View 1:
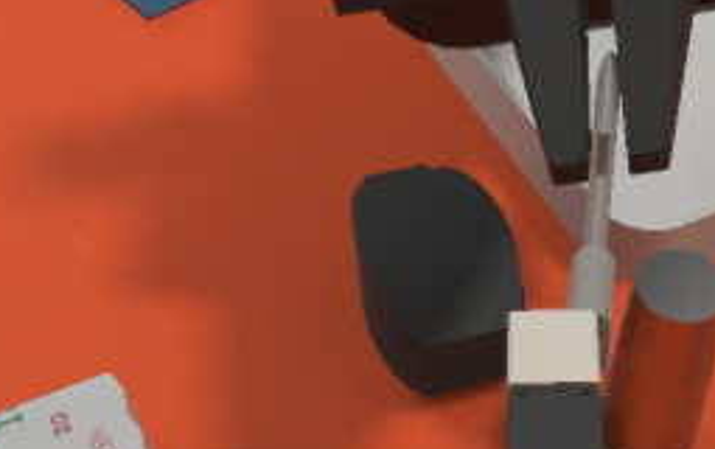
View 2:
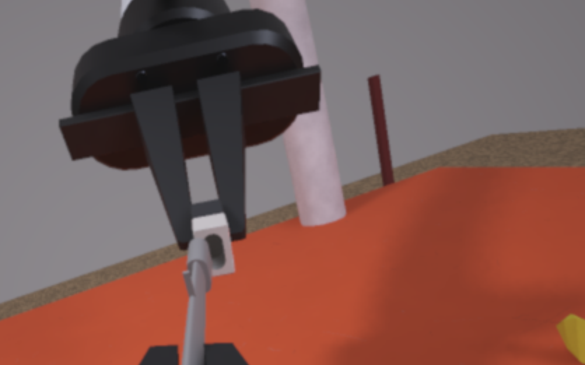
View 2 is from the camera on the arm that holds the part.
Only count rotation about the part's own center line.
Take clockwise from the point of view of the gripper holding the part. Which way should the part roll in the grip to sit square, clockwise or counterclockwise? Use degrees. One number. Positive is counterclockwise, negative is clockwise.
-11
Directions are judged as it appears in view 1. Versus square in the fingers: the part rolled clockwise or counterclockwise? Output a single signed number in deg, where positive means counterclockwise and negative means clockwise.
-11
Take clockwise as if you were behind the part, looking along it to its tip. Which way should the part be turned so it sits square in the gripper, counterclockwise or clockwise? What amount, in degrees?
clockwise, 11°
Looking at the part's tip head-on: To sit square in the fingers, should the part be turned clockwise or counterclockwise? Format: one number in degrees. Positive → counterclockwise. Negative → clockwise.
11
